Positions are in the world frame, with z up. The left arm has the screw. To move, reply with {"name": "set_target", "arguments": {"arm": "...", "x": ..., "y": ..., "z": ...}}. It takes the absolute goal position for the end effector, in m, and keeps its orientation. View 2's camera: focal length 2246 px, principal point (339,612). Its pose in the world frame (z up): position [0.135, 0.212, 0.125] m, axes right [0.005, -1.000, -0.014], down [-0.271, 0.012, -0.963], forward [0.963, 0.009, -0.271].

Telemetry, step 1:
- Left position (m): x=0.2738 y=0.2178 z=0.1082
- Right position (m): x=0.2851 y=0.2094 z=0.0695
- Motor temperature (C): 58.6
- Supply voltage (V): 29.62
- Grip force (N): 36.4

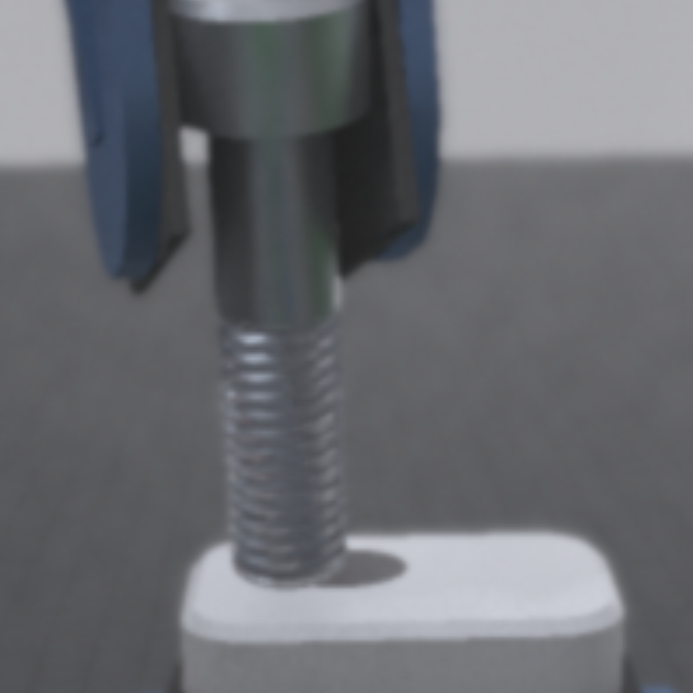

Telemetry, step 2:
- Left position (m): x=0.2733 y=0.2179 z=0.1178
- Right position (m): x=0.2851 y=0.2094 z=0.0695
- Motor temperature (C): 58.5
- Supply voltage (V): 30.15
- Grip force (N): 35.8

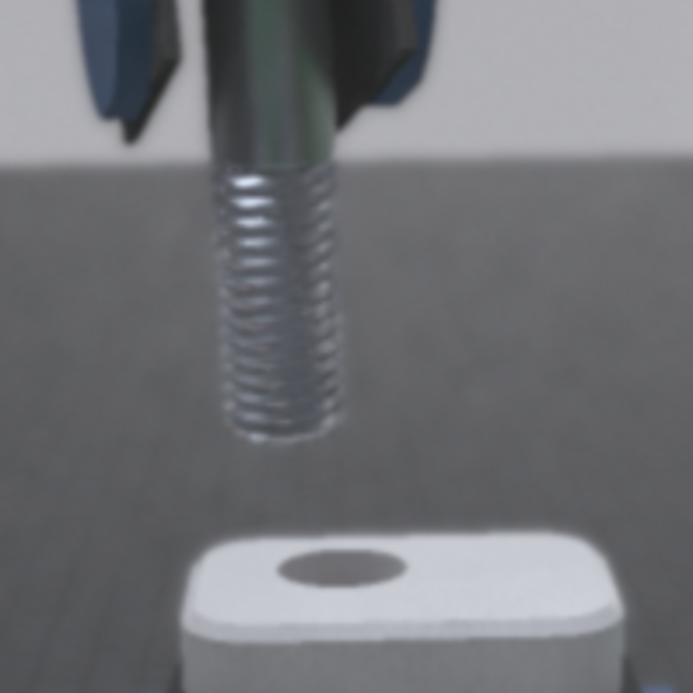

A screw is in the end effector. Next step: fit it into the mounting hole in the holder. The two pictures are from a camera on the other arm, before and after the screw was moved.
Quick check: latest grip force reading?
35.8 N
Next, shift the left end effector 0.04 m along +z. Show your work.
Now at x=0.2733 y=0.2179 z=0.1178
Move by x=0.0000 y=0.0000 z=0.0400
x: 0.2733 + 0.0000 = 0.2733
y: 0.2179 + 0.0000 = 0.2179
z: 0.1178 + 0.0400 = 0.1578
Final answer: {"name": "set_target", "arguments": {"arm": "left", "x": 0.2733, "y": 0.2179, "z": 0.1578}}
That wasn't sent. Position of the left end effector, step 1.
x=0.2738 y=0.2178 z=0.1082
